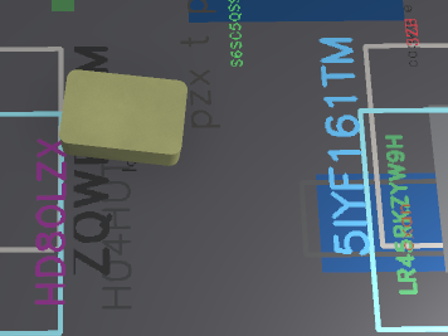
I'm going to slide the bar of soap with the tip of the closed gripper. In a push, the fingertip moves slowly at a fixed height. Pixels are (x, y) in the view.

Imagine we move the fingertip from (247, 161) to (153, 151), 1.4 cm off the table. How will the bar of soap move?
It slides, and turns clockwise by about 20° (seen from above).
